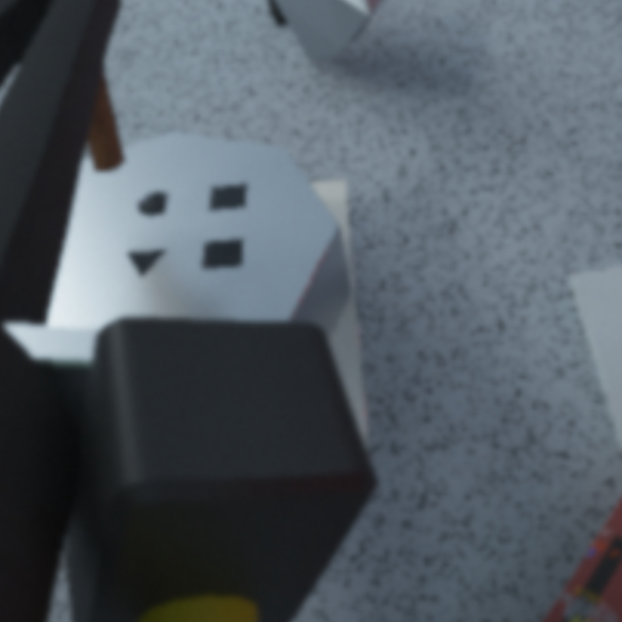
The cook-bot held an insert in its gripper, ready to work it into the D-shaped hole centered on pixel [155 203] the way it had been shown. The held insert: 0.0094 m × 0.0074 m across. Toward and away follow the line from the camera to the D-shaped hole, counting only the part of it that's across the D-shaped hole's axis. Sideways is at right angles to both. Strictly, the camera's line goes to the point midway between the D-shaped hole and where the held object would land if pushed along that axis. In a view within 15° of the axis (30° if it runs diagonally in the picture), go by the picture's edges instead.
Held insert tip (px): (111, 166)
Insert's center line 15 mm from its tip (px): (98, 110)
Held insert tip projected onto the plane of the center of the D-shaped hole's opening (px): (128, 215)
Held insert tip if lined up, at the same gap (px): (140, 154)
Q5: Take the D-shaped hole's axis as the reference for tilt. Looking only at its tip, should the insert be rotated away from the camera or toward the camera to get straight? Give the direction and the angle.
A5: Away from the camera, 21°
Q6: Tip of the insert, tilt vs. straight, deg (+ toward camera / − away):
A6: 21°
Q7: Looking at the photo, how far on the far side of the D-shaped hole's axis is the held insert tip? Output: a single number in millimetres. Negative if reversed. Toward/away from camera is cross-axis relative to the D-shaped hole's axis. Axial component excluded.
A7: -1.7
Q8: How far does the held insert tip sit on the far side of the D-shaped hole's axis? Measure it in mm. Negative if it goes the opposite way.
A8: -1.7
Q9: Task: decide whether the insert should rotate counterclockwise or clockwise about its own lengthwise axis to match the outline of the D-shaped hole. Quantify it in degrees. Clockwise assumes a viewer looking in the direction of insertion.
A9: Unclear from this view: somewhere between 24° clockwise and 9° counterclockwise. A closer look or another angle would help.
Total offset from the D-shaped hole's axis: 8.3 mm
